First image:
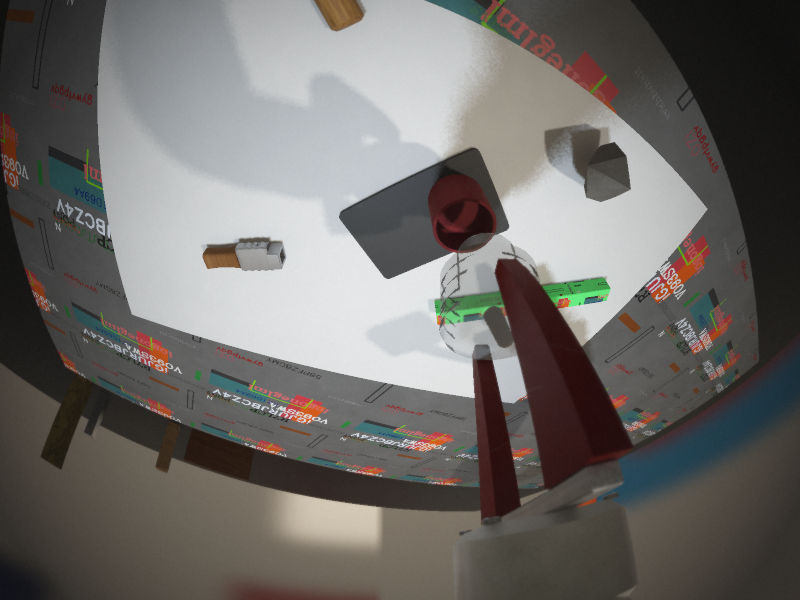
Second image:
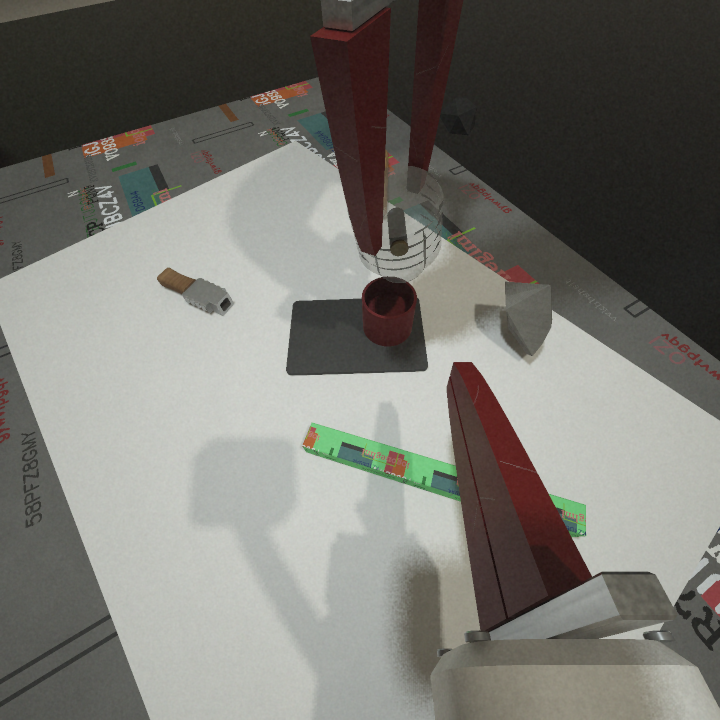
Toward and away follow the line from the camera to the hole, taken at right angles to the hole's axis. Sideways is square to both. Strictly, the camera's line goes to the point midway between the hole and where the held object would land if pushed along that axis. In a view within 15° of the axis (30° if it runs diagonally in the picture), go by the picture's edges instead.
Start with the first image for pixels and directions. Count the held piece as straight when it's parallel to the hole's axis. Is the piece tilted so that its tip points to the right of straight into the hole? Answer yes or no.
yes
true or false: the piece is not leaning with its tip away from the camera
true
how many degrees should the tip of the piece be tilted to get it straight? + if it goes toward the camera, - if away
-5°
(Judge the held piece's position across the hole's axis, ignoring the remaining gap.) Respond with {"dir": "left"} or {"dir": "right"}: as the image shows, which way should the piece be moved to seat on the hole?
{"dir": "left"}
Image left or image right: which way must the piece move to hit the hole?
Image left
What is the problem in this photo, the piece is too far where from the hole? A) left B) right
B
